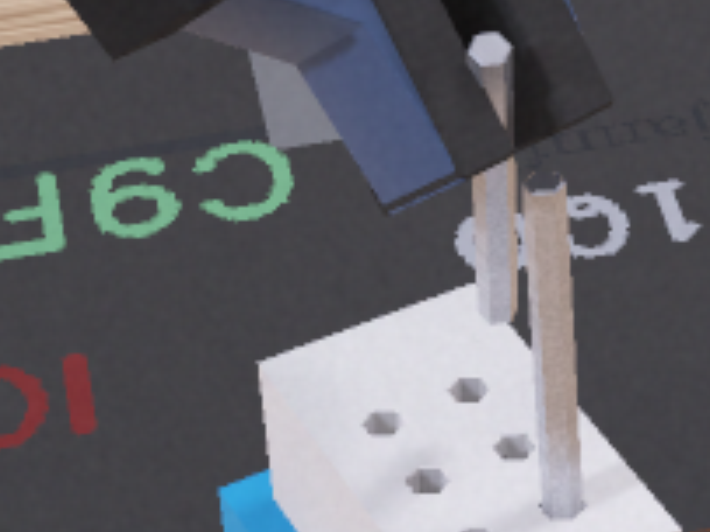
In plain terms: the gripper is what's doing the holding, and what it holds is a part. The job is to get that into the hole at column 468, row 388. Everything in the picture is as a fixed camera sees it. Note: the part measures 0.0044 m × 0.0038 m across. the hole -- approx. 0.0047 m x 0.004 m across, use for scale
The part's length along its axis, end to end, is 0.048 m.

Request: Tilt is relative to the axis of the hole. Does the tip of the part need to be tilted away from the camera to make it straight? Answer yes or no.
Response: no
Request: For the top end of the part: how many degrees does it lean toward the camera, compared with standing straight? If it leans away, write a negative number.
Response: +20°
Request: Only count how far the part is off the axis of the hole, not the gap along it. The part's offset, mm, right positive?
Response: 4 mm
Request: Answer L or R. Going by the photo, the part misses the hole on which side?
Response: R
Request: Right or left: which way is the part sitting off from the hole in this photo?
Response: right
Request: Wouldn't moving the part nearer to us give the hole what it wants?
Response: No
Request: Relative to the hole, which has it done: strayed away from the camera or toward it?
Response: toward
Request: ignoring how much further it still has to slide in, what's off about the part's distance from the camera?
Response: it's too close
